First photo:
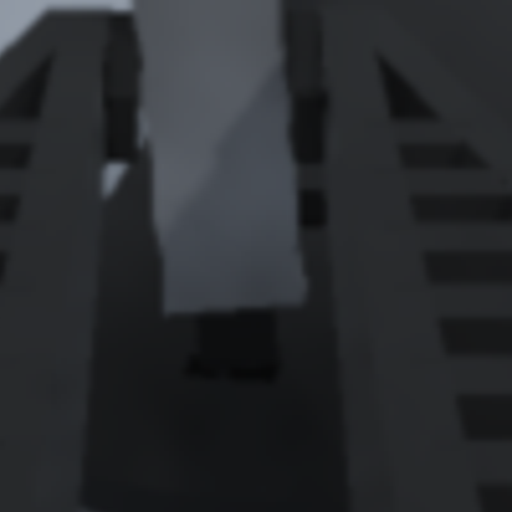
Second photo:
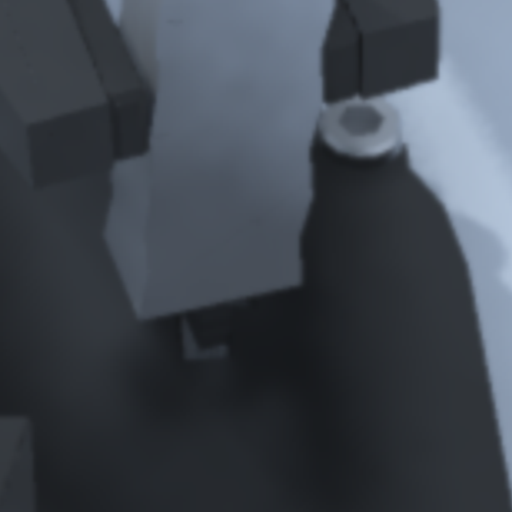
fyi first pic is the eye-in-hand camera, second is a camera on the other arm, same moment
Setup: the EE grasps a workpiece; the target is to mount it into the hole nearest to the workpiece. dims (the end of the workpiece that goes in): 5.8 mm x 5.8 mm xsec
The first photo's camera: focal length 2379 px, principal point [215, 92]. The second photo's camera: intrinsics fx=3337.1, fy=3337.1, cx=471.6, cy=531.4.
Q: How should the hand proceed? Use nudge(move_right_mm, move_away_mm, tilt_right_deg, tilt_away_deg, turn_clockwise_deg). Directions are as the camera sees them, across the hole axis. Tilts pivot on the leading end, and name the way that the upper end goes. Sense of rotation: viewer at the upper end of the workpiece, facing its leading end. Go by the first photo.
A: nudge(-0.3, -0.2, 3, -1, 13)
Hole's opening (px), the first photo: [235, 356]
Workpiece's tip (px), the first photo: [239, 351]
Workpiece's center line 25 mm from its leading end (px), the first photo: [210, 38]
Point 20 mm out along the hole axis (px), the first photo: [226, 108]
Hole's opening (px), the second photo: [201, 313]
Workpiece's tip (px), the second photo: [198, 315]
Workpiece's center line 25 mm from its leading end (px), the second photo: [220, 33]
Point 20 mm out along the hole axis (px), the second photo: [202, 94]
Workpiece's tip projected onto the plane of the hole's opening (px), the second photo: [198, 317]
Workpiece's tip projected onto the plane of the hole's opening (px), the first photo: [239, 354]
